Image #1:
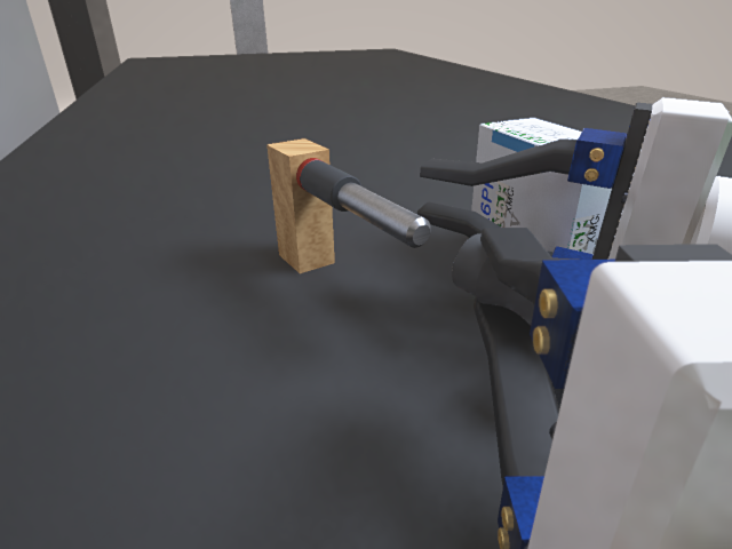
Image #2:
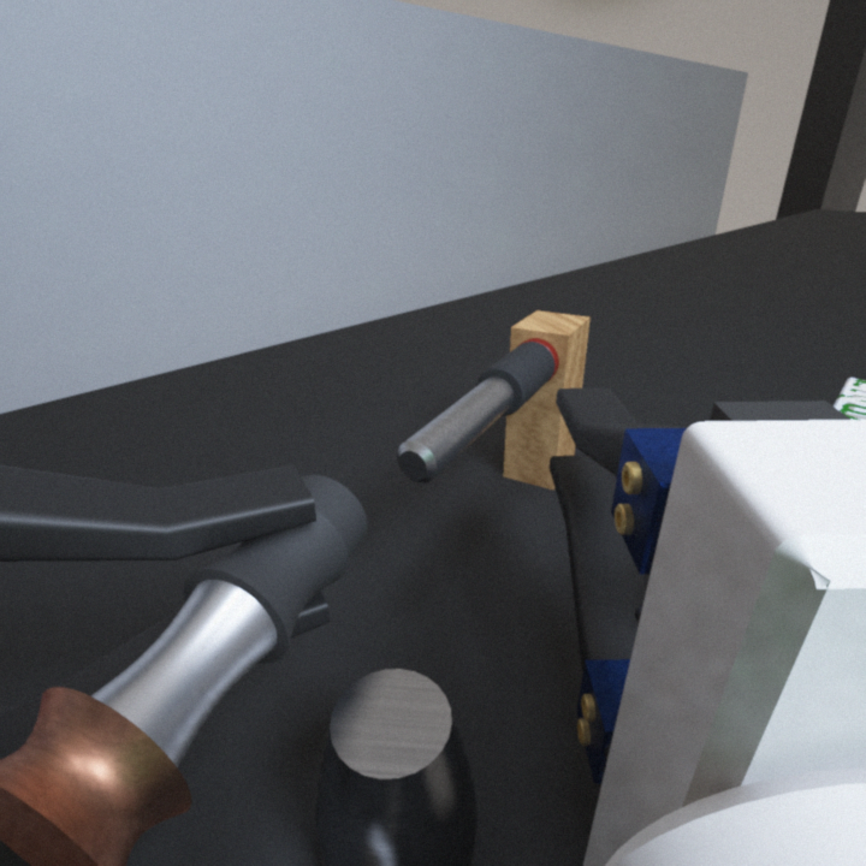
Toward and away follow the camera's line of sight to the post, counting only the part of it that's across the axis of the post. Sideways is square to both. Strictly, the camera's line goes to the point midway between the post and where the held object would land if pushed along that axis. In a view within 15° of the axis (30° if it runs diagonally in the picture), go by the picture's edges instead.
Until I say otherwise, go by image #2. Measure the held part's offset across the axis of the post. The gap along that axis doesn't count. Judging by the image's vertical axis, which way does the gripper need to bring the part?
Down
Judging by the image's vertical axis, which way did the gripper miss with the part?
Up
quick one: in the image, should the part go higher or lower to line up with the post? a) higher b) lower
b
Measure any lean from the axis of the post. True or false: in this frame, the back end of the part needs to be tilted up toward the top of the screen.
True
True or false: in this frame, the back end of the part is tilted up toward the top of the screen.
False
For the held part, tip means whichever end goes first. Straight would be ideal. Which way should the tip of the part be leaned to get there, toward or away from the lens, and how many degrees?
Toward the lens, 4°
